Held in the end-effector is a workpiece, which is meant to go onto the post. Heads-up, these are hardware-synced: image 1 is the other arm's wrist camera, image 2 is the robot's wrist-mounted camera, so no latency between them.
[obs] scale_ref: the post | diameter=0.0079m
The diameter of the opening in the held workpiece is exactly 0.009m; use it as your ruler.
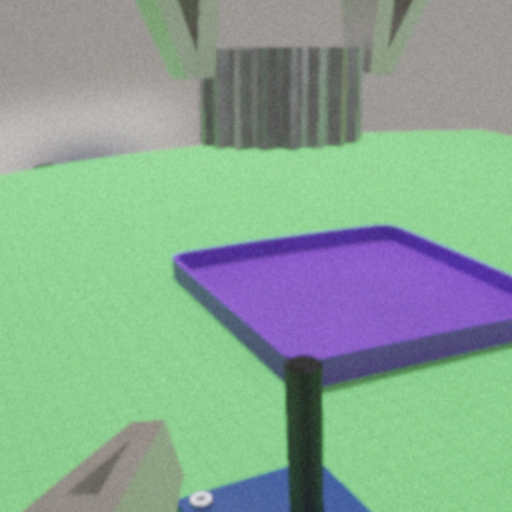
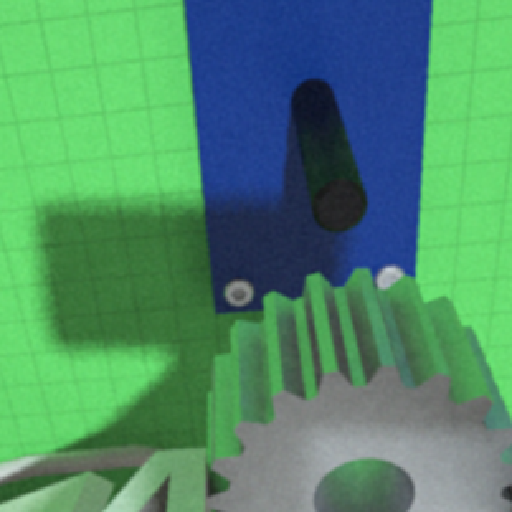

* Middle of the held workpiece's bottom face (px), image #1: (280, 139)
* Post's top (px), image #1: (303, 361)
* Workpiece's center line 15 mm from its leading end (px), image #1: (281, 55)
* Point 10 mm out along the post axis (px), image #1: (302, 314)
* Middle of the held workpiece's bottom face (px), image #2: (343, 391)
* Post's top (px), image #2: (340, 208)
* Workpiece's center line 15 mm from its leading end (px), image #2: (361, 486)
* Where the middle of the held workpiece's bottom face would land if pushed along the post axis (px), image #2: (309, 213)
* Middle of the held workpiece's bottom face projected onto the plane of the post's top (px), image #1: (284, 366)
